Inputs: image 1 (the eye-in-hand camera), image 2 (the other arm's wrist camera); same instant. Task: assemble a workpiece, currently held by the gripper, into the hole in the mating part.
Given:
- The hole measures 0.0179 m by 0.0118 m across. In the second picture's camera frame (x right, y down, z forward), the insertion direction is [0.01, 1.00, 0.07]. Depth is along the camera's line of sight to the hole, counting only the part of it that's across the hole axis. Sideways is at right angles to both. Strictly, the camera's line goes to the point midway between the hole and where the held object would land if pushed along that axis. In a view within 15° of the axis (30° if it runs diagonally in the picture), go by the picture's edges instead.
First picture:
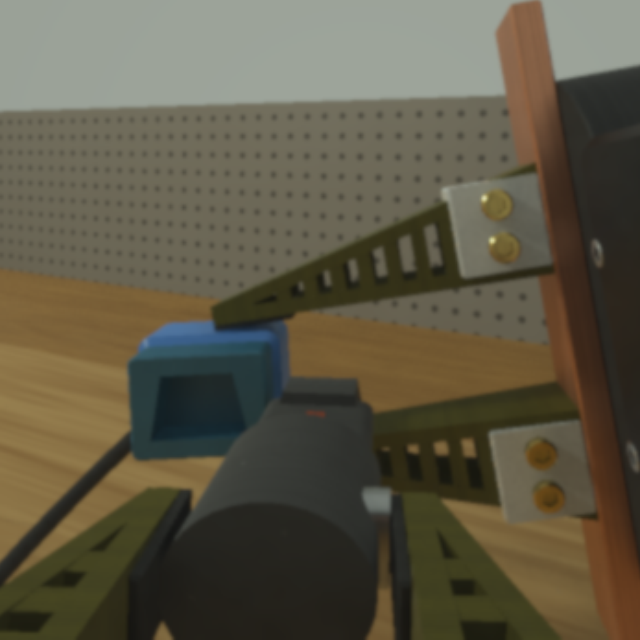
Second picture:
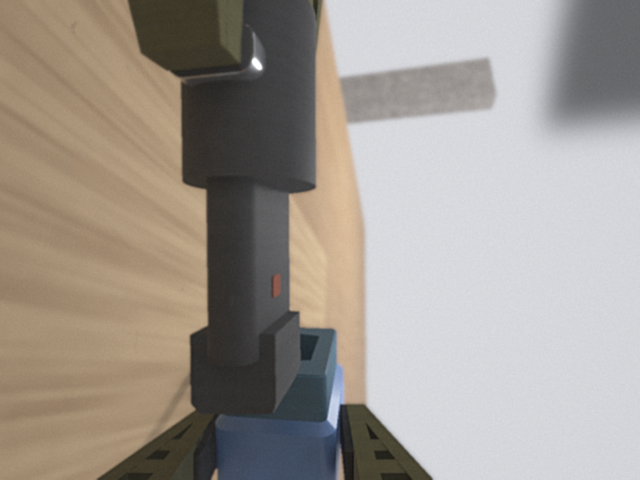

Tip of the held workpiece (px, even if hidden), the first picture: (324, 402)
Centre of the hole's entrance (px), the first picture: (197, 407)
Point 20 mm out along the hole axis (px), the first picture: (161, 454)
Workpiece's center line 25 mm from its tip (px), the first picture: (305, 466)
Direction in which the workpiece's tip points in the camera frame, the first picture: [0.04, -0.01, 1.00]
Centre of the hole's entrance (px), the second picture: (287, 345)
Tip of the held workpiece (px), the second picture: (255, 391)
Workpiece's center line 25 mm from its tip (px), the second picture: (253, 213)
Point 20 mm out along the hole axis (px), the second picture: (286, 251)
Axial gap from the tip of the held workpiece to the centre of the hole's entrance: 2.5 mm
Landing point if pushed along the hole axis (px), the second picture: (255, 408)
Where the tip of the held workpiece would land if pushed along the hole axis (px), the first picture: (325, 397)
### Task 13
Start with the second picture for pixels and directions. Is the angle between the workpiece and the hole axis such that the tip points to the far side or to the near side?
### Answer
Near side
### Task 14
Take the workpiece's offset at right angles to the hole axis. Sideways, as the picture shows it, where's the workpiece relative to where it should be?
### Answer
Too far left
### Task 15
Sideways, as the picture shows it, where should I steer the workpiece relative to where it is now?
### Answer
Further right
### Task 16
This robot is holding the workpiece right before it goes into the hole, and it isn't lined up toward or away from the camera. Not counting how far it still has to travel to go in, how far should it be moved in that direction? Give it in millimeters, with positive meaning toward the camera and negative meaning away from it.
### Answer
-22.5 mm
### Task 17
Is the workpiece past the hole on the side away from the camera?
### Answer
No
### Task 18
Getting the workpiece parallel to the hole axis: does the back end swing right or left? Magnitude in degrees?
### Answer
1° left
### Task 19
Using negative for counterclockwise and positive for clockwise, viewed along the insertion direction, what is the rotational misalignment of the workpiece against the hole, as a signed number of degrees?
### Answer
+4°
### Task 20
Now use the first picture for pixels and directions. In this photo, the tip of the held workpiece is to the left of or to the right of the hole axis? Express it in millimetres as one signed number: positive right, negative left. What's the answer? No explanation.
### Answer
20.1
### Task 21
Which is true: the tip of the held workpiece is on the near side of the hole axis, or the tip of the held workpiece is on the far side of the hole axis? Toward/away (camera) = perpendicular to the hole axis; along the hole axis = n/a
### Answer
Near side
